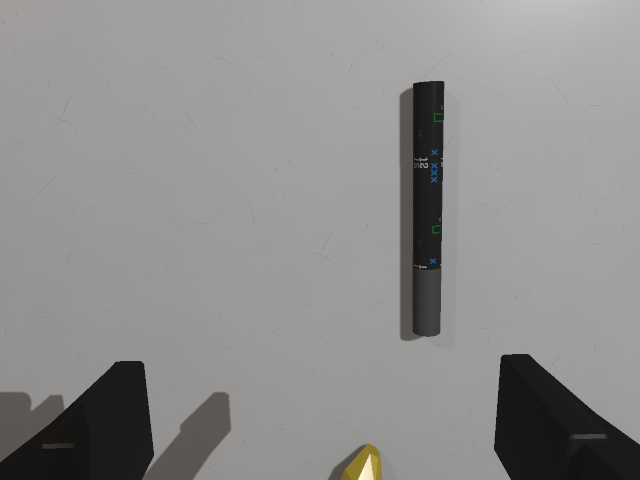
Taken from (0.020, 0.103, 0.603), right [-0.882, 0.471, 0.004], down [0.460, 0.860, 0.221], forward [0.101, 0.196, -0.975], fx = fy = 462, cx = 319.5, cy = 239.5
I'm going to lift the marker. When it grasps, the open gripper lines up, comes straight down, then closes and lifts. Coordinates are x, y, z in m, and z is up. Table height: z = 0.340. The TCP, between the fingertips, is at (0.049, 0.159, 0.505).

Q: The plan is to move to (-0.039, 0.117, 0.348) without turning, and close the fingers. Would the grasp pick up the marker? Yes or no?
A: Yes

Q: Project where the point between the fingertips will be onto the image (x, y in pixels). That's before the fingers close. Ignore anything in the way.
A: (428, 104)

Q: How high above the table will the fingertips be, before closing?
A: 0.008 m

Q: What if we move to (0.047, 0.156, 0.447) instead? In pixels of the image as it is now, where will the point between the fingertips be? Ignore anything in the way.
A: (322, 304)

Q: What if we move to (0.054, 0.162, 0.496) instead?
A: (312, 404)

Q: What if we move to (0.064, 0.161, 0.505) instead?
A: (271, 440)
